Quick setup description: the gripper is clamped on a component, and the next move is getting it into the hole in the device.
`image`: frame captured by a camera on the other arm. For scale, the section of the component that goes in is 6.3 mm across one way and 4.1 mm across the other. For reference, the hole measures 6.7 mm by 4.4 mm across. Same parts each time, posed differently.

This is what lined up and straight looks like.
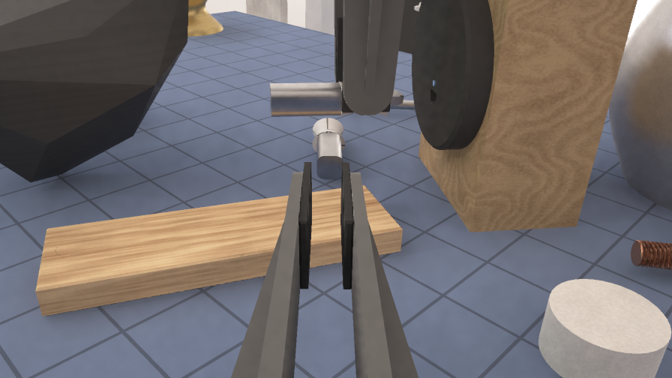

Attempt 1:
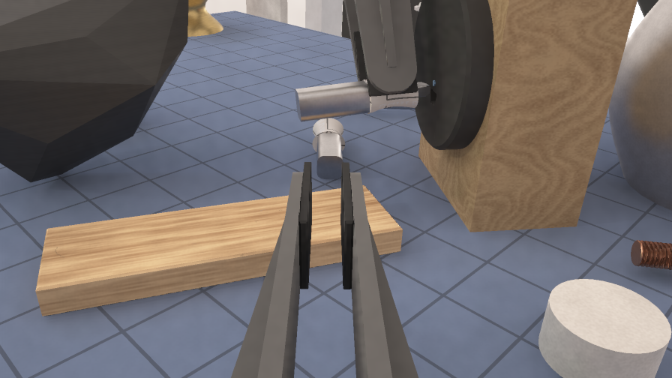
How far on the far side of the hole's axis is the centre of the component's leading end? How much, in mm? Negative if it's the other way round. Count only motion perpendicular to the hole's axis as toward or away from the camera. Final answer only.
-2.3
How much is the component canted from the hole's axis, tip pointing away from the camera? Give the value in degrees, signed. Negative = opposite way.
1
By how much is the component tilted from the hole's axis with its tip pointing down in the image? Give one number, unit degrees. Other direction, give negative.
-6
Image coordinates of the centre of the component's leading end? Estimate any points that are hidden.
(428, 88)
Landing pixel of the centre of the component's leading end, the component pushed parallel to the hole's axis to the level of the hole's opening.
(435, 88)

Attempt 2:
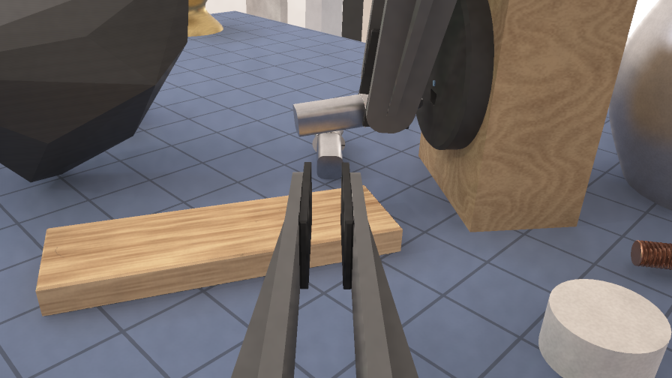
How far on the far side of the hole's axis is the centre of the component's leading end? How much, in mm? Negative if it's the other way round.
4.3
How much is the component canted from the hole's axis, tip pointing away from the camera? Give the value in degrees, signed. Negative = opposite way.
2
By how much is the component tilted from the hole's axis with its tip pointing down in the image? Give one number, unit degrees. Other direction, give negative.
-7
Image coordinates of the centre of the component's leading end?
(421, 101)
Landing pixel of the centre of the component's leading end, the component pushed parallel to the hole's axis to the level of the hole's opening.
(429, 101)

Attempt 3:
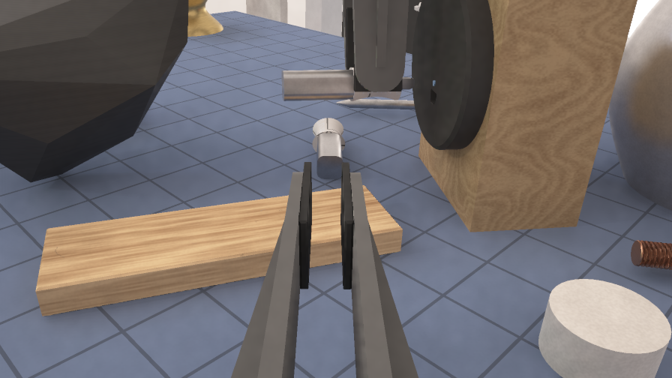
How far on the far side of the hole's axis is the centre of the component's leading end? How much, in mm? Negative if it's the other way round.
1.6
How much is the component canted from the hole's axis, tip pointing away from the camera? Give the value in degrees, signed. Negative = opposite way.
1
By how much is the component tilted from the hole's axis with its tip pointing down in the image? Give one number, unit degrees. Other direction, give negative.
0
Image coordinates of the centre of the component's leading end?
(412, 83)
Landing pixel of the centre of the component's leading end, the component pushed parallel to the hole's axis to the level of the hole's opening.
(431, 82)

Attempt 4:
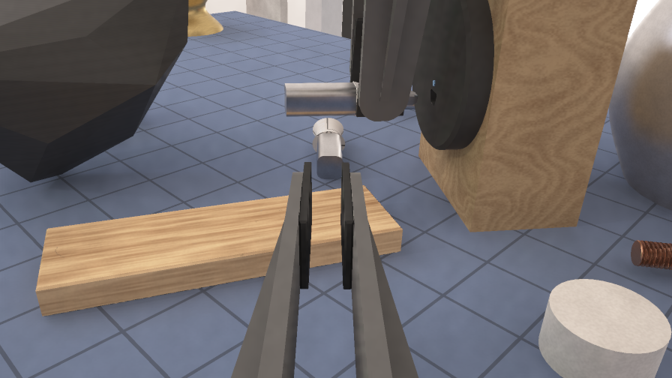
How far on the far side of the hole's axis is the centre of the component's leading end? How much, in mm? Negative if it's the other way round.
-0.1
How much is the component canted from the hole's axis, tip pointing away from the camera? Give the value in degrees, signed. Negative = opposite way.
0
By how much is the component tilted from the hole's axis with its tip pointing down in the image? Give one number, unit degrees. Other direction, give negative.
0
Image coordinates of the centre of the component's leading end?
(415, 97)
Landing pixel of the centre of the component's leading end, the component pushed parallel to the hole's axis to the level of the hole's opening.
(433, 97)

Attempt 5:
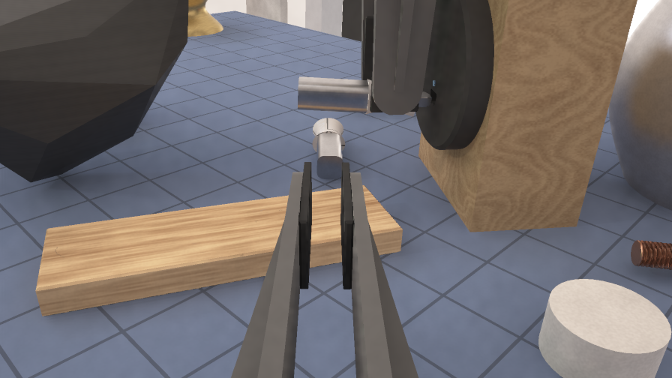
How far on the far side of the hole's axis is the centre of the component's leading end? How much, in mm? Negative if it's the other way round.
-2.8
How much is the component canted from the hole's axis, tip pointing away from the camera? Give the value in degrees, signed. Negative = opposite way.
-6
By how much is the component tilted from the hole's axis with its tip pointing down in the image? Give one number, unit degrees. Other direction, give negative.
4
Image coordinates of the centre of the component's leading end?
(430, 100)
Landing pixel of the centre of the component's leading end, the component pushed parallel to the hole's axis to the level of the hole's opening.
(435, 100)

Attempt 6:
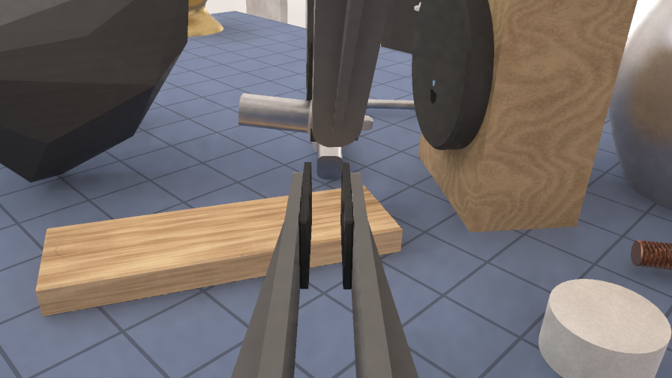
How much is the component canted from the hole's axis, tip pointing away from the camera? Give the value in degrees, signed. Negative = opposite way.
-7
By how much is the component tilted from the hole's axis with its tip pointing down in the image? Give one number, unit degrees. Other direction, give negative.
8
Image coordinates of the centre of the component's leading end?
(372, 124)
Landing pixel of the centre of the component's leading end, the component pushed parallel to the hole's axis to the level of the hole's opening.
(433, 122)

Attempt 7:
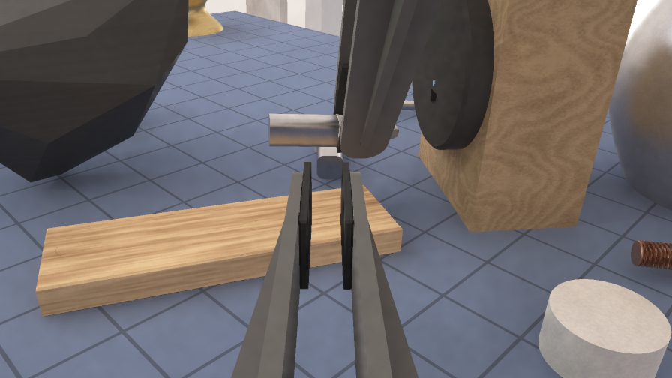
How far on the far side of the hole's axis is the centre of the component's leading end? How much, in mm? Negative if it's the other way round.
4.1
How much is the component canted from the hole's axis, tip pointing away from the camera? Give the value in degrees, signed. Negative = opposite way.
1
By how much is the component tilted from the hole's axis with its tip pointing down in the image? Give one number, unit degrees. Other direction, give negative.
2
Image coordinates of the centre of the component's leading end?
(397, 131)
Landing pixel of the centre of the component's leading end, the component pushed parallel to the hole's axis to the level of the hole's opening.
(429, 130)
